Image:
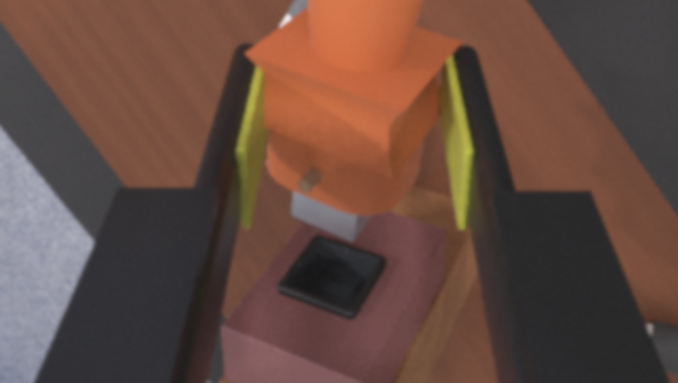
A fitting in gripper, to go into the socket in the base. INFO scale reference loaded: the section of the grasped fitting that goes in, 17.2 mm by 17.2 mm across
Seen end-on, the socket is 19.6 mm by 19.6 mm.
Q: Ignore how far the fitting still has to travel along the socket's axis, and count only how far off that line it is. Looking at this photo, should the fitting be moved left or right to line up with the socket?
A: It should be moved left.

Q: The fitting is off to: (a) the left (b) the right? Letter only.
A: b

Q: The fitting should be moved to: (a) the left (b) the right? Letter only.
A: a

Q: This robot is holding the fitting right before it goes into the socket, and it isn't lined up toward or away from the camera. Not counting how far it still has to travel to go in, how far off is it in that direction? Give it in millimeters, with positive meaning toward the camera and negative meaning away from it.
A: +6.7 mm

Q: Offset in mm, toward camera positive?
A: 6.7 mm

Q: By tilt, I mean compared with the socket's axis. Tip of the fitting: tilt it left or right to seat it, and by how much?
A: Right by 6°

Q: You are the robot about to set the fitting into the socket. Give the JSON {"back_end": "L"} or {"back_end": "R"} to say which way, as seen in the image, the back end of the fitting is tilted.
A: {"back_end": "R"}

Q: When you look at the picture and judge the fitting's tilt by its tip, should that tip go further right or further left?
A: The tip should go further right.

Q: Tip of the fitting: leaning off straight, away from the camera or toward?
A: Away

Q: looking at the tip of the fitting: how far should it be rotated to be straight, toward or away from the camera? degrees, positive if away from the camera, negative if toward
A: -2°

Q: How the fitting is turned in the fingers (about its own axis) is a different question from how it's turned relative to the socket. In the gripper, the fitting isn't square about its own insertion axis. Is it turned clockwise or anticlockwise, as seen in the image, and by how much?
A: clockwise, 26°
